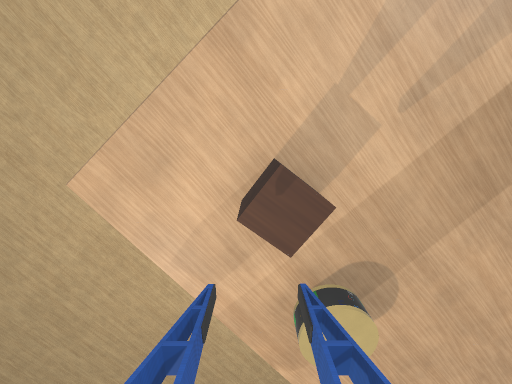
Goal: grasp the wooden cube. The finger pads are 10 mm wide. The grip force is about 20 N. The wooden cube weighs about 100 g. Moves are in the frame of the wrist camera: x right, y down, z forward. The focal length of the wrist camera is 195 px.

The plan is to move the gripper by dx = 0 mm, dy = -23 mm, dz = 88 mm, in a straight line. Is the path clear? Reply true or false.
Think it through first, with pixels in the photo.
Path of the gripper's tip: (256, 290) to (256, 226)
Height above the table: 99 mm to 8 mm
After 45 mm, a finger hits the wooden cube at (287, 255).
Answer: false

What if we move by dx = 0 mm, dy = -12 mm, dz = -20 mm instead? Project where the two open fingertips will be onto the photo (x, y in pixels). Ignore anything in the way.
(208, 286) and (306, 286)

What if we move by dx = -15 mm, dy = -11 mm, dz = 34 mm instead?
(206, 253) and (269, 253)

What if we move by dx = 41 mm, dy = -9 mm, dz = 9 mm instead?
(282, 269) and (358, 269)

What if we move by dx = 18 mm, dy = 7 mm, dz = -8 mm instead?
(245, 309) and (332, 309)
